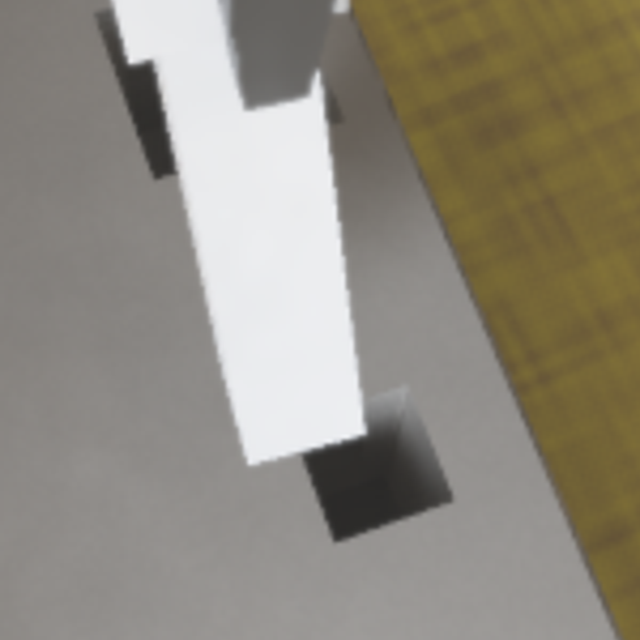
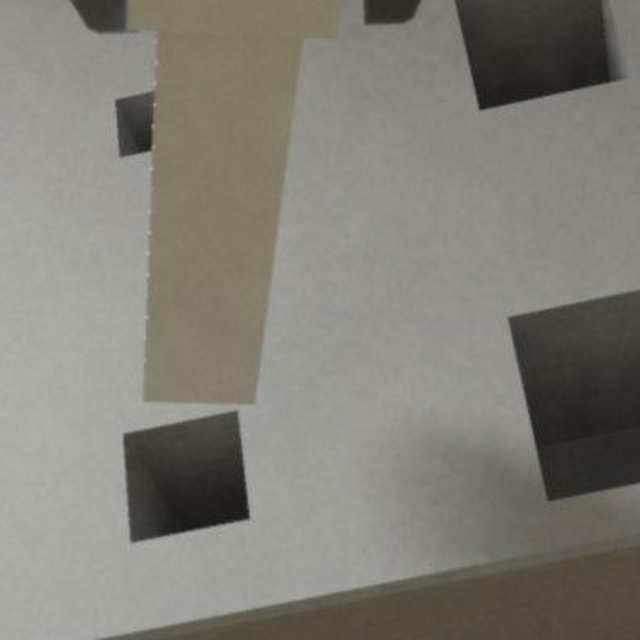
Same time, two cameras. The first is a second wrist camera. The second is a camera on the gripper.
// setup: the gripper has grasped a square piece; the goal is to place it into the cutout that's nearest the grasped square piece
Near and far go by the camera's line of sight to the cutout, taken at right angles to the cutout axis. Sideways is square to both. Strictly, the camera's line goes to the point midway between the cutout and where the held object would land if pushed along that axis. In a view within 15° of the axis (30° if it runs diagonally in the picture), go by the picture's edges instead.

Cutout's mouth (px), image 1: (372, 462)
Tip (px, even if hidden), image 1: (292, 403)
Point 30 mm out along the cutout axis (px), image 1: (399, 346)
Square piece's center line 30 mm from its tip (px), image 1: (252, 175)
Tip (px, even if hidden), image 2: (199, 358)
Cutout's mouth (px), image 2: (185, 475)
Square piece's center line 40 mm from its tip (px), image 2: (223, 67)
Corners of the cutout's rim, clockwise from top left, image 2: (122, 433), (238, 409), (250, 519), (130, 543)
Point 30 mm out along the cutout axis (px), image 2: (92, 318)
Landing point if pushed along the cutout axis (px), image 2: (224, 407)
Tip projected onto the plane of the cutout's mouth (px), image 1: (289, 439)
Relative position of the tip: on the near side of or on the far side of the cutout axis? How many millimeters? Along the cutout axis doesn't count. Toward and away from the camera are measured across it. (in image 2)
Far side, 4.3 mm
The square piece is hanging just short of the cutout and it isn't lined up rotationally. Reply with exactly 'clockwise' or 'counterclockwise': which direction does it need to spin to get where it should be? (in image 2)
counterclockwise
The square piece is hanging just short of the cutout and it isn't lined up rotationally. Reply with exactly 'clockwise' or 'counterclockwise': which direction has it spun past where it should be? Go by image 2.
clockwise
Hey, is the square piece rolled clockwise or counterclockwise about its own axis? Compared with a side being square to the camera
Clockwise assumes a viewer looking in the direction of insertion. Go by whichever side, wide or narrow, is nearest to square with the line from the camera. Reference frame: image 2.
Counterclockwise
